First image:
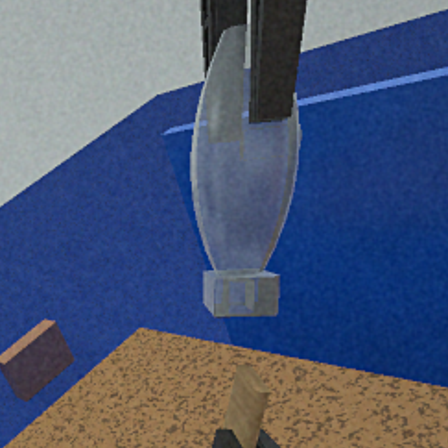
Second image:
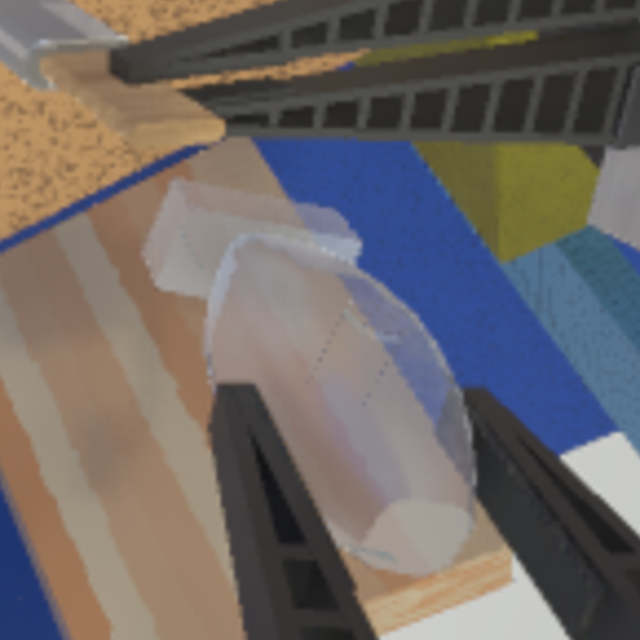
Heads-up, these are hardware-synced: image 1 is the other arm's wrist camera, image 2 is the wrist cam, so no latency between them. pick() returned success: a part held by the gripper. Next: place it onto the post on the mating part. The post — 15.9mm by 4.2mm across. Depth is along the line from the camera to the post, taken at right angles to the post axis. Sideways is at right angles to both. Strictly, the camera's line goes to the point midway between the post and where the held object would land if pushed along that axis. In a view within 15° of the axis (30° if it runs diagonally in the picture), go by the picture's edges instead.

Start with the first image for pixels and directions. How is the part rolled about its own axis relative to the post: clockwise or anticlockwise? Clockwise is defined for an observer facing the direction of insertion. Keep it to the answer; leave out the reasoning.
Clockwise

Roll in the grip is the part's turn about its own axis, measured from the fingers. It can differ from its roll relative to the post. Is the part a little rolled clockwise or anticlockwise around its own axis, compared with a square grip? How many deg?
Clockwise, 12°

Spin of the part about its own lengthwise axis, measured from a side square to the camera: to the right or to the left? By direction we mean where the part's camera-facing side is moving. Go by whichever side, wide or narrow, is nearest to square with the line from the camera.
Right

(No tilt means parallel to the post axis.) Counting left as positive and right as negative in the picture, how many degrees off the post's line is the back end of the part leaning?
10°

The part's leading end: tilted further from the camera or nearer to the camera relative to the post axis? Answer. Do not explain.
Nearer
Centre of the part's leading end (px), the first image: (237, 309)
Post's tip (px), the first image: (253, 377)
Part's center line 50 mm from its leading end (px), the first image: (243, 92)
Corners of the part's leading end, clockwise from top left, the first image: (203, 303), (257, 301), (278, 315), (214, 317)
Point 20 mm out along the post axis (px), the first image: (270, 307)
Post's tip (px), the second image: (178, 133)
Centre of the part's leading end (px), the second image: (239, 233)
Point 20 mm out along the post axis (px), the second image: (248, 184)
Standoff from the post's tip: 19.4 mm
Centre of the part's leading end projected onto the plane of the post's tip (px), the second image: (173, 181)
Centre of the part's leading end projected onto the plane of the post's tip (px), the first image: (222, 377)

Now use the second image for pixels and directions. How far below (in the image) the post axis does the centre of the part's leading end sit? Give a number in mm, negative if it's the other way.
6.3
